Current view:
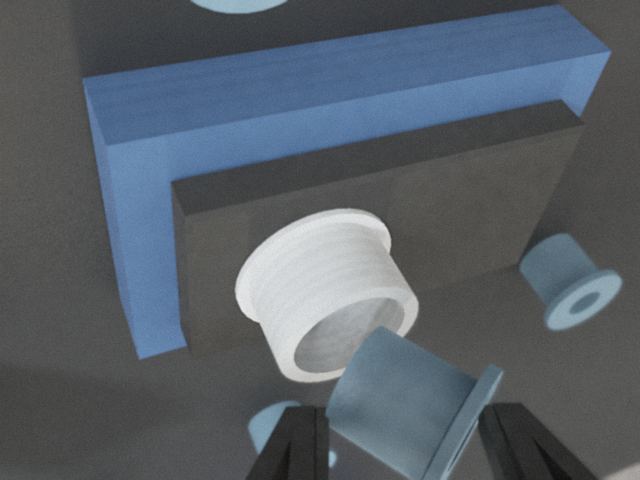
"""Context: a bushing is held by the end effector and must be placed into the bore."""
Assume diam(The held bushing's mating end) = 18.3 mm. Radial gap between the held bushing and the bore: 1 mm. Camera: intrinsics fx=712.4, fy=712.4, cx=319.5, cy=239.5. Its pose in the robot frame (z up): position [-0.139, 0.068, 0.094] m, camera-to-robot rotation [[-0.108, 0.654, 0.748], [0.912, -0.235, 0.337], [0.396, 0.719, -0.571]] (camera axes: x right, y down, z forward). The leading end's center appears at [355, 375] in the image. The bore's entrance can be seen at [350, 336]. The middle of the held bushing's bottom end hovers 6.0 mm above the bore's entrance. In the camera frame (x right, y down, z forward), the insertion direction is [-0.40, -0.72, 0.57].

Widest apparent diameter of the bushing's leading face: 114 px
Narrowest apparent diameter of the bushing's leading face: 23 px
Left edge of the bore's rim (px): [296, 365]
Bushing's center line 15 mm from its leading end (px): [437, 425]
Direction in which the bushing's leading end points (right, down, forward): [-0.83, -0.45, 0.34]
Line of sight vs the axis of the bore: 63 degrees
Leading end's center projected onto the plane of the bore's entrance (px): [340, 345]
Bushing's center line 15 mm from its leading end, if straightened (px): [398, 457]
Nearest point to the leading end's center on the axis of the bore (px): [366, 366]
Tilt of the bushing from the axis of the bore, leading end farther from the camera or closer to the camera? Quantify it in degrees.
Closer, 11 degrees
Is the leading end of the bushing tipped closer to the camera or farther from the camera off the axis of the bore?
Closer
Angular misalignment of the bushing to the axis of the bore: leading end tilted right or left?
Left
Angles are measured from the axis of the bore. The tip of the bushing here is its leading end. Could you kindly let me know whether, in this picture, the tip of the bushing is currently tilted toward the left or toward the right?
The tip is tilted toward the left.
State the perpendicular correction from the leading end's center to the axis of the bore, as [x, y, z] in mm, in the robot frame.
[-1.8, 1.5, 0.0]
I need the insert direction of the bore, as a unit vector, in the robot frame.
[0.00, 0.00, -1.00]
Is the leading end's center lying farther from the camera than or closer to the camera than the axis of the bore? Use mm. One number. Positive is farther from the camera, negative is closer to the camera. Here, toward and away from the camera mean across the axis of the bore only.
1.1
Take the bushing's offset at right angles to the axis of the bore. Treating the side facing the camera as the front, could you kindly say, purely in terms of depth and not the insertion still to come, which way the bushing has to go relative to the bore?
Toward the front
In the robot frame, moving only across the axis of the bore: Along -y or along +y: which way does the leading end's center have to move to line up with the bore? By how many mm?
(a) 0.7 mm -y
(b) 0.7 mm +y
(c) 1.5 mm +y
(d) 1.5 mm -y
c
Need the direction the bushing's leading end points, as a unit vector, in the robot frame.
[0.05, -0.54, -0.84]
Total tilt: 33 degrees
